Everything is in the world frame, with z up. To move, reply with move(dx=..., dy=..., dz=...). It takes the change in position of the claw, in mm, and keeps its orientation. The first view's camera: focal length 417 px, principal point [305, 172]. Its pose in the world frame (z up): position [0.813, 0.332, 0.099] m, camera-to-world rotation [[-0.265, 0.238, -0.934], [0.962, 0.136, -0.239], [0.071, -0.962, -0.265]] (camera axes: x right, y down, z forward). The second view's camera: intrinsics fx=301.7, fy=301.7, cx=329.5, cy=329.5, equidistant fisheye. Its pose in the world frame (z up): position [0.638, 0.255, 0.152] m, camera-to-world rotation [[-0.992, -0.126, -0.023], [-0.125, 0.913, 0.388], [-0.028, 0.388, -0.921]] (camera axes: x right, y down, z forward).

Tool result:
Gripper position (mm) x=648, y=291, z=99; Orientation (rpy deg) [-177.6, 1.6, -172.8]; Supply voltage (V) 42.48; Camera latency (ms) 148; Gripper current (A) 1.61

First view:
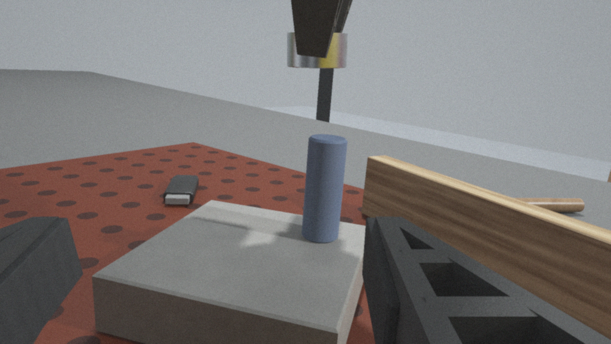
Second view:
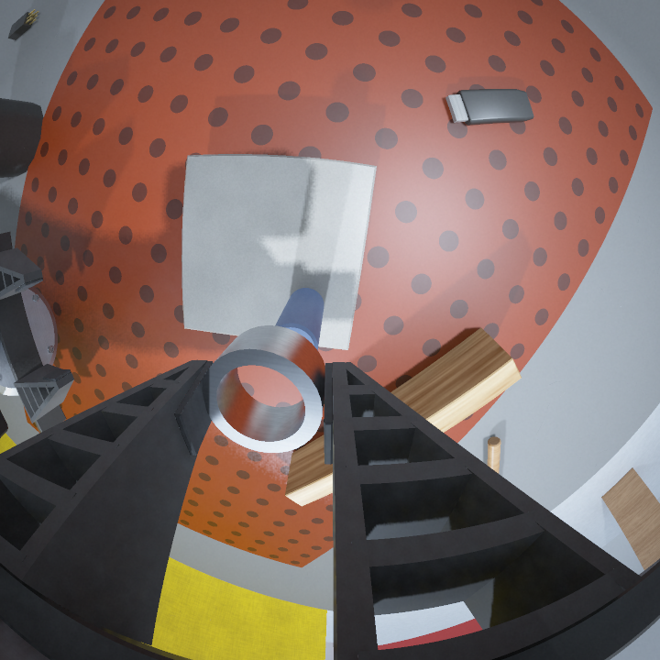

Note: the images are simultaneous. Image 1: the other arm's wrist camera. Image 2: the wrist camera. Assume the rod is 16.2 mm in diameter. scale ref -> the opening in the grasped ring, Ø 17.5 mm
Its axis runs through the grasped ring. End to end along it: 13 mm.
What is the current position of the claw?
x=648, y=291, z=99
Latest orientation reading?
[-177.6, 1.6, -172.8]
